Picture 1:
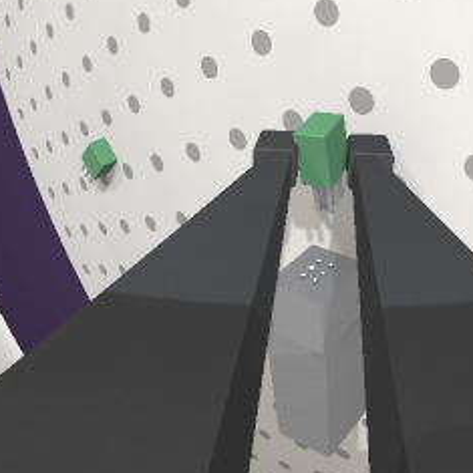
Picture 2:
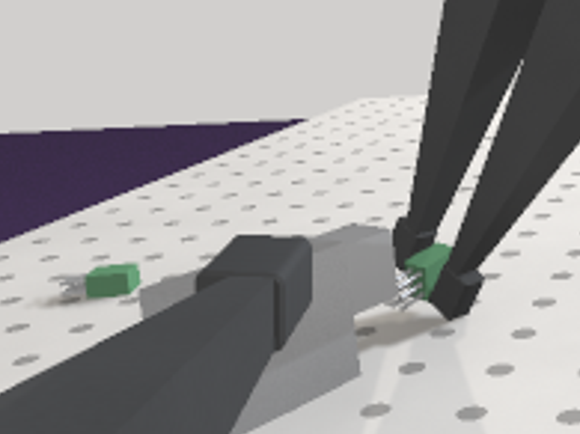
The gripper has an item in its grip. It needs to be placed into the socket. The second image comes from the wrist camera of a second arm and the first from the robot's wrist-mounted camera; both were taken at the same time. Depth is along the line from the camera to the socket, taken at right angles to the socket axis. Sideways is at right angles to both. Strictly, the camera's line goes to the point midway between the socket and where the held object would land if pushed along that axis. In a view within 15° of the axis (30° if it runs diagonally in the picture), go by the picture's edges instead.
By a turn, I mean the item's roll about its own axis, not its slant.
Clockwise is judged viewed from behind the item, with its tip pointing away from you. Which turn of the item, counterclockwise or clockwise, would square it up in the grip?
counterclockwise

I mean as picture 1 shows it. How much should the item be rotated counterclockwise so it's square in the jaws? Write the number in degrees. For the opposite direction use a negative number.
23

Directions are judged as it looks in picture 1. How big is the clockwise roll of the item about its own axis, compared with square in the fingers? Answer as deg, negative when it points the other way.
23
